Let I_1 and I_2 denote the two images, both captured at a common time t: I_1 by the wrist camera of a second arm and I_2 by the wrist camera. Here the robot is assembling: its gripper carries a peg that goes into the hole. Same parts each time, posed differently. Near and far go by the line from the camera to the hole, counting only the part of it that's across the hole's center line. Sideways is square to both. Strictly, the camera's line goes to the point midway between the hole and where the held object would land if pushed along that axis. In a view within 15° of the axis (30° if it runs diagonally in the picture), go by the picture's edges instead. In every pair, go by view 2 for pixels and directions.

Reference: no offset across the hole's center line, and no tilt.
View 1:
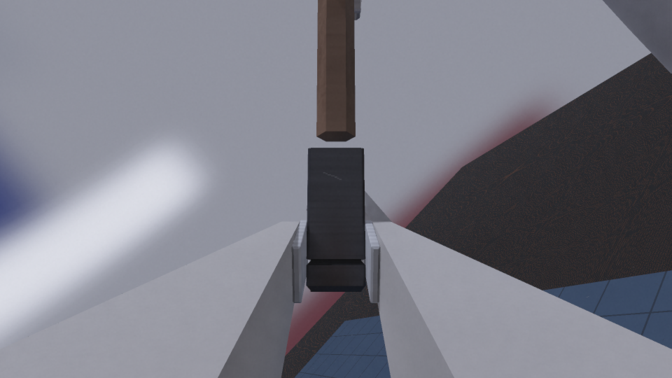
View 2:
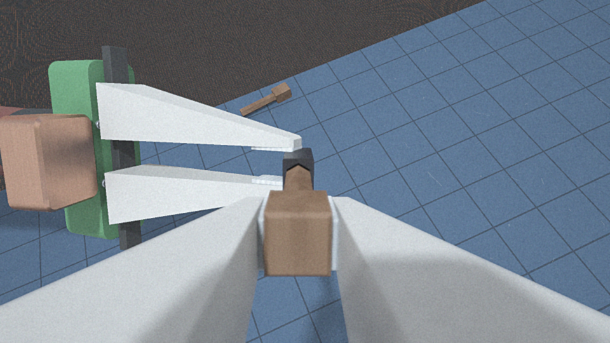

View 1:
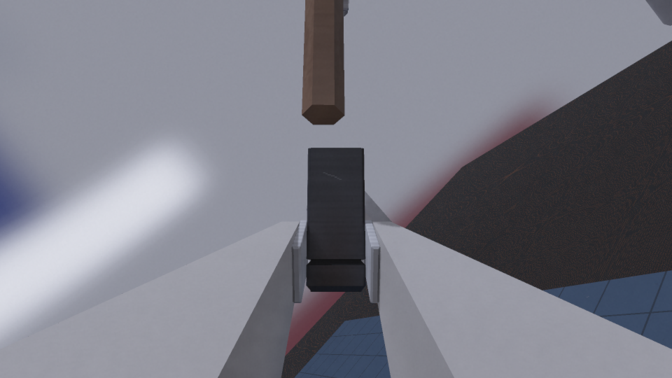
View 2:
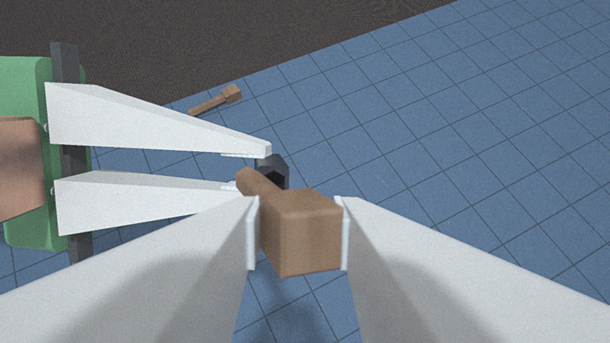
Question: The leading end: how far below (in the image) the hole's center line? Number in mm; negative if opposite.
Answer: -4
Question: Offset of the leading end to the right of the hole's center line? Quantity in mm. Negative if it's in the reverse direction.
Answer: -11
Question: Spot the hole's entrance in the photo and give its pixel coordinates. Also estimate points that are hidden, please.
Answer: (273, 183)
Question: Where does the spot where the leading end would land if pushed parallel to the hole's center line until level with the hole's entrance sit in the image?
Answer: (246, 175)

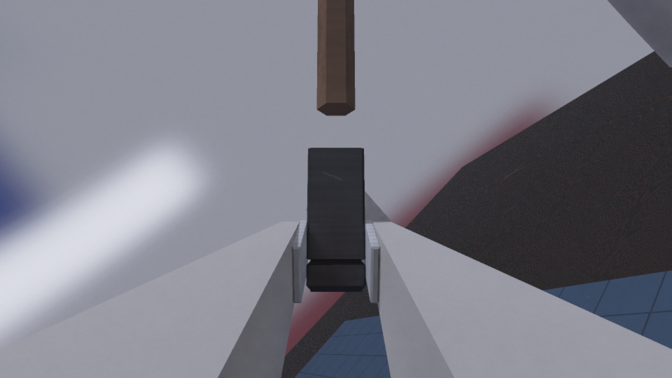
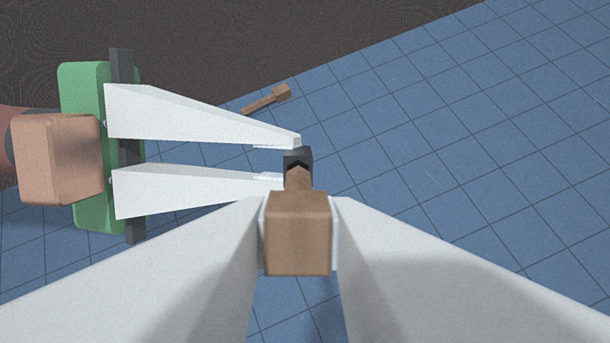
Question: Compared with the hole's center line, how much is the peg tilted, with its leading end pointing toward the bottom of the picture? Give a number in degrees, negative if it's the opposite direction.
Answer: 0
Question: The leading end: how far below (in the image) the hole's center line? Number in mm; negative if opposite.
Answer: 0
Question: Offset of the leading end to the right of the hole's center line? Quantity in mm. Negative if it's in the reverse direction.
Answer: 0
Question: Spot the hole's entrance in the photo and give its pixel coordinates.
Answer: (298, 172)
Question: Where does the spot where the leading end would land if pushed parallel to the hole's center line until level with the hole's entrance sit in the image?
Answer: (298, 172)

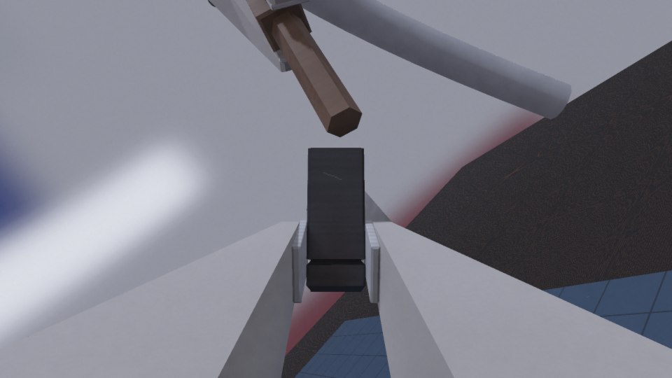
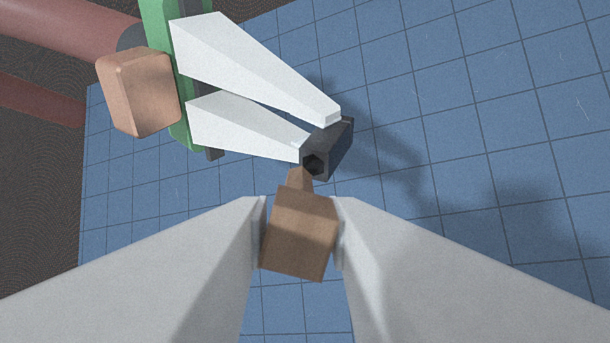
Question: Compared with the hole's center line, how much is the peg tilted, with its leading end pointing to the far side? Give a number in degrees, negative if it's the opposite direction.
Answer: +32
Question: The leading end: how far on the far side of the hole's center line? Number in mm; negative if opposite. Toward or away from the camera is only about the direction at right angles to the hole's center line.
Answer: +4
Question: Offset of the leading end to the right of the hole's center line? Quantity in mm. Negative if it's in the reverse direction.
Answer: -2
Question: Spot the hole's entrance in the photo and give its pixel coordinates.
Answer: (313, 165)
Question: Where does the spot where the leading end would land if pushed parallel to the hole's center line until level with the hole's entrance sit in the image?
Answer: (306, 168)

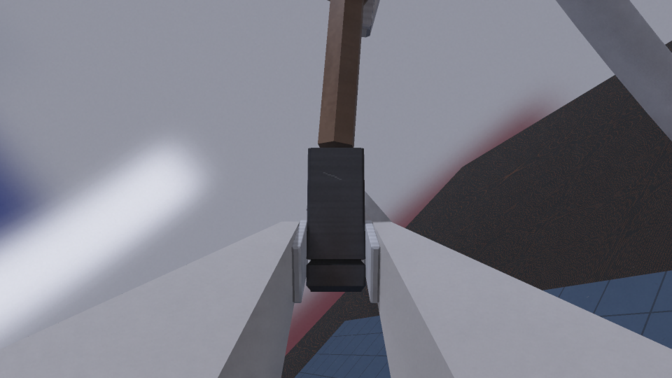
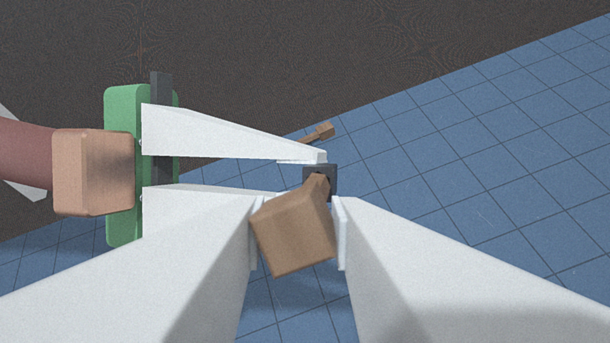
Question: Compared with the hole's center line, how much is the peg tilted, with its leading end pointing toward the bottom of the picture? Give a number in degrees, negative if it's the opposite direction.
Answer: -4
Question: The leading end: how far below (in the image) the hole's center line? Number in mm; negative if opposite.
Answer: 0
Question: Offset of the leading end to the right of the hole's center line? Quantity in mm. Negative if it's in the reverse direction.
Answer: 0
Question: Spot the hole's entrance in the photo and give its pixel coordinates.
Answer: (317, 184)
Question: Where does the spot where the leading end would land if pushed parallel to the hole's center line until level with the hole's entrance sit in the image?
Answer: (317, 184)
